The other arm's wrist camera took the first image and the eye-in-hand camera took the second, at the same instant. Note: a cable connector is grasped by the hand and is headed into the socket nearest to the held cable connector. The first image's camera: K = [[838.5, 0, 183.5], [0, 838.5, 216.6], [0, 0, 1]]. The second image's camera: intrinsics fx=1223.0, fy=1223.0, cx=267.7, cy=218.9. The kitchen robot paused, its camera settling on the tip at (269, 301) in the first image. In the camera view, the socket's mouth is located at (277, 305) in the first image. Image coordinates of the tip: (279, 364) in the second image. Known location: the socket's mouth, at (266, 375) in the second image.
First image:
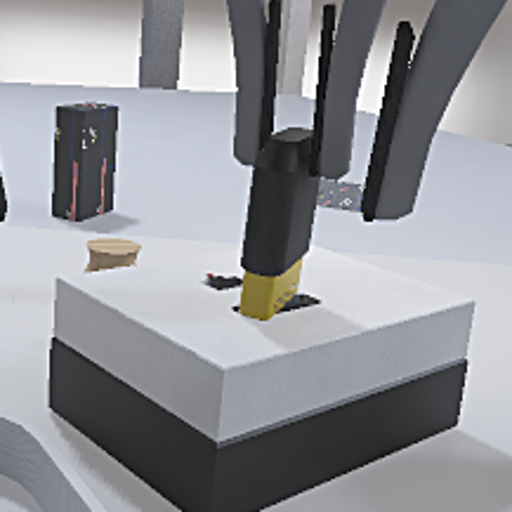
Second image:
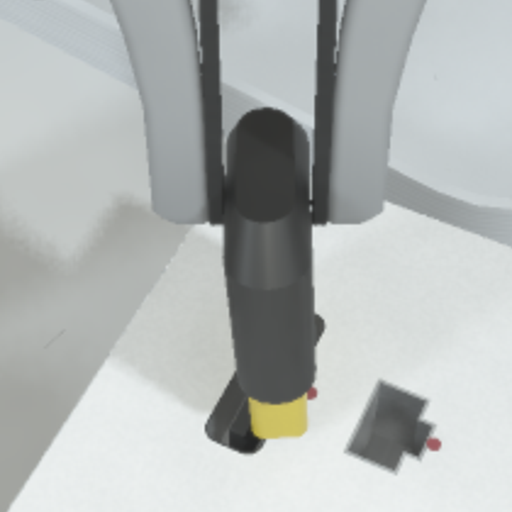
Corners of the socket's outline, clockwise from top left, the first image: (229, 308), (300, 292), (323, 302), (252, 318)
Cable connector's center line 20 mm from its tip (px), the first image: (280, 224)
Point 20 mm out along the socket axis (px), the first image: (286, 226)
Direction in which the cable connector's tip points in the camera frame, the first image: [-0.10, 0.95, 0.30]
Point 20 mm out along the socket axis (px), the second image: (268, 296)
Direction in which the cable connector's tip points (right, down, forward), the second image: [0.05, 0.65, 0.76]
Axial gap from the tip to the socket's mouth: 0.9 mm
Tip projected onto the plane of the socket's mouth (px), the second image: (279, 367)
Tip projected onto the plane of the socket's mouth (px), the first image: (269, 305)
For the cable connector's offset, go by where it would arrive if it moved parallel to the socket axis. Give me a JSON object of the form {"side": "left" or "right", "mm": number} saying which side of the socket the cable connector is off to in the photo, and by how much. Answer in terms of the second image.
{"side": "right", "mm": 1.8}
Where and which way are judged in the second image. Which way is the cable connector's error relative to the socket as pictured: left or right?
Right
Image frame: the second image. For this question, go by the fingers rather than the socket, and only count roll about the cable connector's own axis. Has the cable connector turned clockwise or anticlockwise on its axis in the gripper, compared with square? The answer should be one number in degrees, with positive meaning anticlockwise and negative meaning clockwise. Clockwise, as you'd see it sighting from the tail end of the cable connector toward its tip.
0
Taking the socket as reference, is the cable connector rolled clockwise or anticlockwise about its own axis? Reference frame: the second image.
Anticlockwise
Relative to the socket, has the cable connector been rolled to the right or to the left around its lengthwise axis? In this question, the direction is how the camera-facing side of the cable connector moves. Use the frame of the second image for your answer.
Right
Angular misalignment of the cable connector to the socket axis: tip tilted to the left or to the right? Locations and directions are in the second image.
Right
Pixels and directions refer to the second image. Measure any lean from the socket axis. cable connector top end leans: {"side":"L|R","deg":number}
{"side":"L","deg":3}
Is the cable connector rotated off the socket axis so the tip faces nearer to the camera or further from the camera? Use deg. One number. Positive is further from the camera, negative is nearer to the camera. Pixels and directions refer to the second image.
-3
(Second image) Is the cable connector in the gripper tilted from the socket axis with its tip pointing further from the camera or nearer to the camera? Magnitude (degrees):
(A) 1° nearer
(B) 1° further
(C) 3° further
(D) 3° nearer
D
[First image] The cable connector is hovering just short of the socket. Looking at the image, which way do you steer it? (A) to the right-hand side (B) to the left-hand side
A
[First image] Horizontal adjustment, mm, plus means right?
2.1 mm
